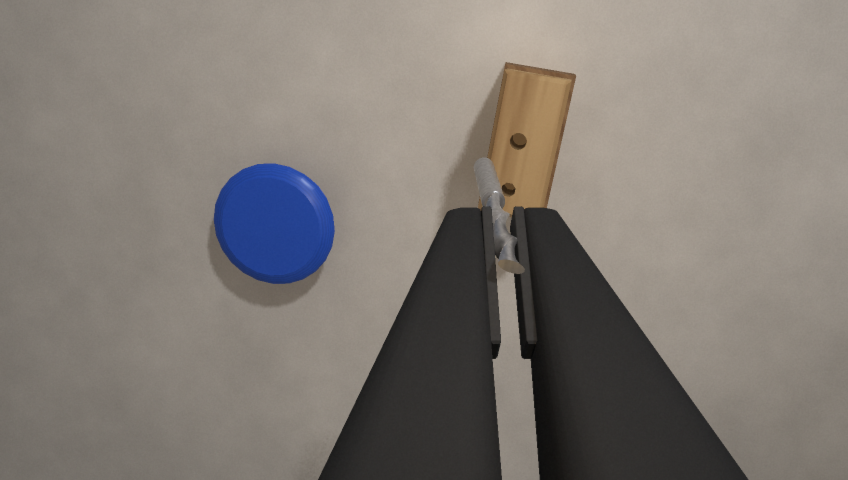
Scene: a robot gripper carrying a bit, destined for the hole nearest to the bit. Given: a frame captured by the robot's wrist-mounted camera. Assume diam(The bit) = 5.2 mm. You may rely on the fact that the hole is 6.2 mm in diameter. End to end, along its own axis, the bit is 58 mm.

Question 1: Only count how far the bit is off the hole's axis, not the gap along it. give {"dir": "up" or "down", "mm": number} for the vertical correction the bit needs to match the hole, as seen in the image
{"dir": "down", "mm": 4}

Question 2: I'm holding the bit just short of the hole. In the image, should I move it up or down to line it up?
down

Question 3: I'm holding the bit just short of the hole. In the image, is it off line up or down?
up

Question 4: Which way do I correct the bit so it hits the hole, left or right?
right

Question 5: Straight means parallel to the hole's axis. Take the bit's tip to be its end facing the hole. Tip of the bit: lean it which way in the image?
Right

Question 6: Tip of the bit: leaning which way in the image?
Left

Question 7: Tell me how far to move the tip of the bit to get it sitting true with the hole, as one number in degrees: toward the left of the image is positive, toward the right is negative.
-12°

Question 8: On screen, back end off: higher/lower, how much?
Lower, 9°

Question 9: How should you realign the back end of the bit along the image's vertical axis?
Tilt it up
